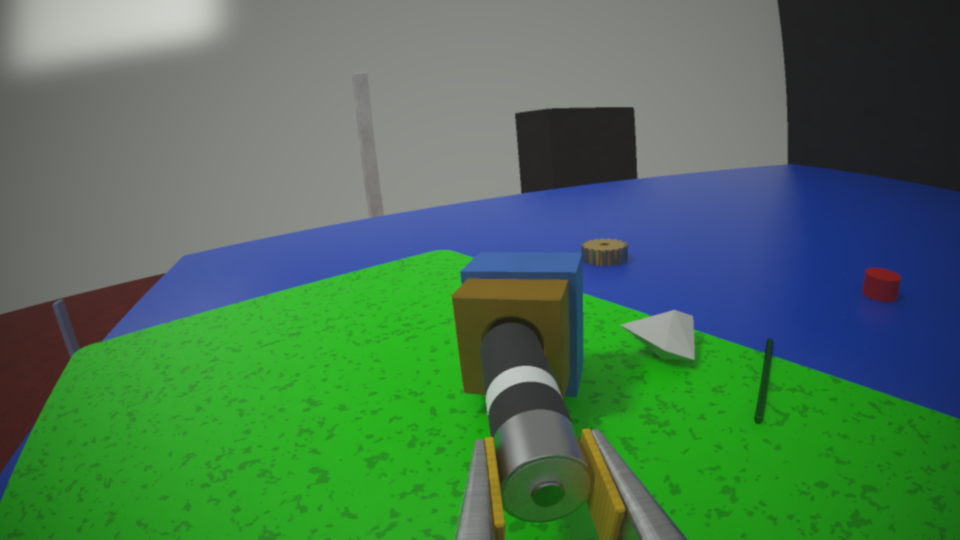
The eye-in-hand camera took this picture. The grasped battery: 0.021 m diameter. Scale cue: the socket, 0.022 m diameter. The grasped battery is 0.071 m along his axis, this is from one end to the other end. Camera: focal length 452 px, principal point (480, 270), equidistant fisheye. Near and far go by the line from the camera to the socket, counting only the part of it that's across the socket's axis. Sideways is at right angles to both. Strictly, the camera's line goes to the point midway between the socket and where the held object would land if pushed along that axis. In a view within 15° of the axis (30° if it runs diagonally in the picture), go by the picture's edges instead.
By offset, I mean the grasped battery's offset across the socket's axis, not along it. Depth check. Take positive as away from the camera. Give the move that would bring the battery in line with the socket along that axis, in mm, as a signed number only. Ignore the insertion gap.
+1.1
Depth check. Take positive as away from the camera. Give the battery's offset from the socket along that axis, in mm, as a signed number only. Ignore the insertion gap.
-1.1
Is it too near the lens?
Yes
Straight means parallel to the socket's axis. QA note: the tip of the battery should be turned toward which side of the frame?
Right
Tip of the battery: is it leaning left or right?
Left.
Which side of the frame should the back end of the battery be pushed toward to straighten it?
Left
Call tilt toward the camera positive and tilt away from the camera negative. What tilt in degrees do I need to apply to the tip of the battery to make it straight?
+11°
